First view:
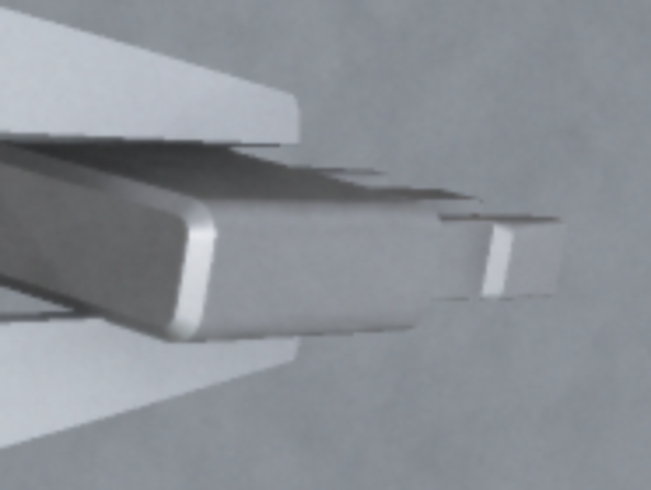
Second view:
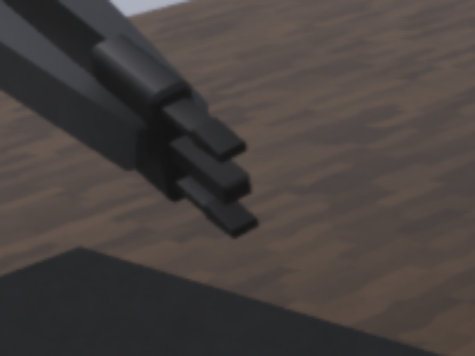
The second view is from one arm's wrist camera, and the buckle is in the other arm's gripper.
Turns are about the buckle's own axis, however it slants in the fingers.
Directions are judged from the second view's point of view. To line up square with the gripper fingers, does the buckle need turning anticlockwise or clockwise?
Clockwise
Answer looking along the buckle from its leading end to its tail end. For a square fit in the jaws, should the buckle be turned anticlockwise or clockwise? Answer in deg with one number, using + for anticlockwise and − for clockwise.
-13
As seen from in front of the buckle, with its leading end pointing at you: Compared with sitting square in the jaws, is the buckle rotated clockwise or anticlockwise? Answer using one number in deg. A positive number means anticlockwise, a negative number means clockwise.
13
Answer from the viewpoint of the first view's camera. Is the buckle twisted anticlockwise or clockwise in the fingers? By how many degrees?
13 degrees clockwise
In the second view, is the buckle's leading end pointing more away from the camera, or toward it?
Toward
